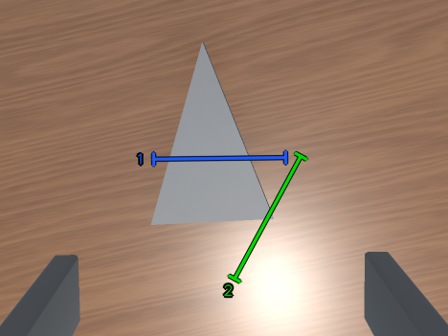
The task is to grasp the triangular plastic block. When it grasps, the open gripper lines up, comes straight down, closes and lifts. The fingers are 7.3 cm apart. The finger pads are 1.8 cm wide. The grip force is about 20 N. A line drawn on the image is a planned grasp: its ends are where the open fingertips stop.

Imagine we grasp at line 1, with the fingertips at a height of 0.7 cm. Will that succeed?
Yes.
